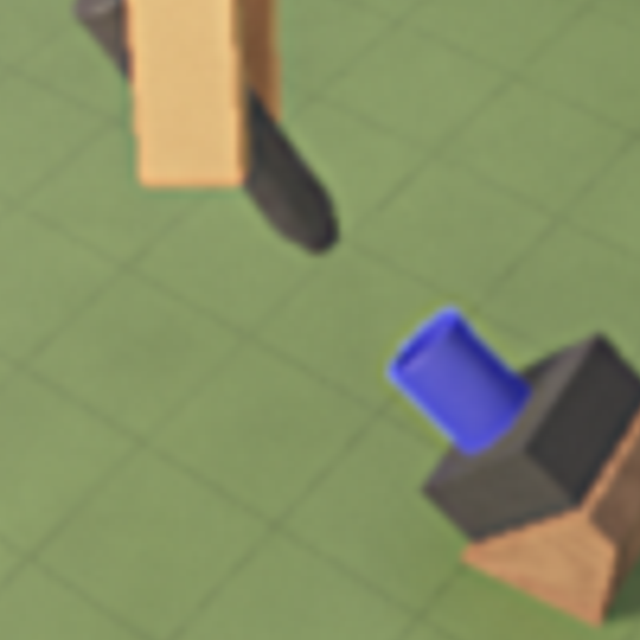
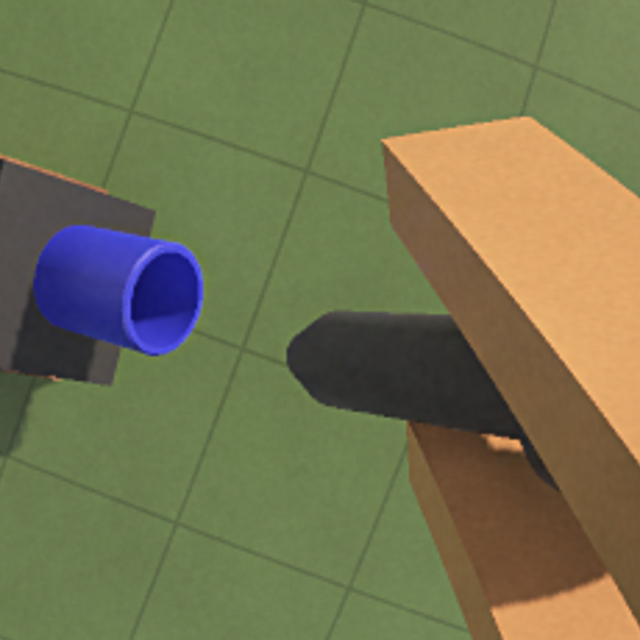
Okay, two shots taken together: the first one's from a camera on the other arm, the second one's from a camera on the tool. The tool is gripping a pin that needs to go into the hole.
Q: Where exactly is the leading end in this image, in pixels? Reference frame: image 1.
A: (325, 243)
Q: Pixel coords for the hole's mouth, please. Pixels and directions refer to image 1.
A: (421, 342)
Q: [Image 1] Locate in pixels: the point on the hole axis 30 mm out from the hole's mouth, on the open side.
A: (305, 227)
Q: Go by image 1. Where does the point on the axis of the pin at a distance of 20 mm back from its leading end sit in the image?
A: (266, 164)
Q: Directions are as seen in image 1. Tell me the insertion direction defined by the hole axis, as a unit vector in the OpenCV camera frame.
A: [0.71, 0.65, 0.25]
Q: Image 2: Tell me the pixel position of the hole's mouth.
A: (165, 300)
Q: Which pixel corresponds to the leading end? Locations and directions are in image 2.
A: (306, 355)
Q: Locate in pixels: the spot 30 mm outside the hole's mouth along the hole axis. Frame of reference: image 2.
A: (332, 343)
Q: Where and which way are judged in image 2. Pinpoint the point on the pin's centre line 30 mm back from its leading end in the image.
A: (458, 372)
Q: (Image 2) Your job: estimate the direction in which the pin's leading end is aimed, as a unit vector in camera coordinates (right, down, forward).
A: [-0.39, -0.05, 0.92]
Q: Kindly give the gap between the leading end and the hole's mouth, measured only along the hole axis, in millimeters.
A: 24.8 mm
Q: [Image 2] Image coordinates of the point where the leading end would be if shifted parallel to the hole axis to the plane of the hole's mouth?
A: (173, 319)
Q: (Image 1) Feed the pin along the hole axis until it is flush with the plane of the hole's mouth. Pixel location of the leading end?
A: (420, 337)
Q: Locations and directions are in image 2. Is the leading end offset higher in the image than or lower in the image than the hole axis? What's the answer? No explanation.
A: lower
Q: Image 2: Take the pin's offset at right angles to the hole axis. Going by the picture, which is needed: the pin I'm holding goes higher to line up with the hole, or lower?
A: higher
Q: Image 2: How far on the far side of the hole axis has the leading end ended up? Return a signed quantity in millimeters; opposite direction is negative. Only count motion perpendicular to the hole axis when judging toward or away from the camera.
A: 2.6
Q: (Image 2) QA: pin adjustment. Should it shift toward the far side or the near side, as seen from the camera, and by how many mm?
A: Near side, 2.6 mm
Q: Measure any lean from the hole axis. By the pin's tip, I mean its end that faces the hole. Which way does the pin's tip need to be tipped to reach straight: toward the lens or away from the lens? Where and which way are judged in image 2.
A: Toward the lens, by 22°.
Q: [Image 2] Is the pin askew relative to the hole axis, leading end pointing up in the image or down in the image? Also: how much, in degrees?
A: down, 5°
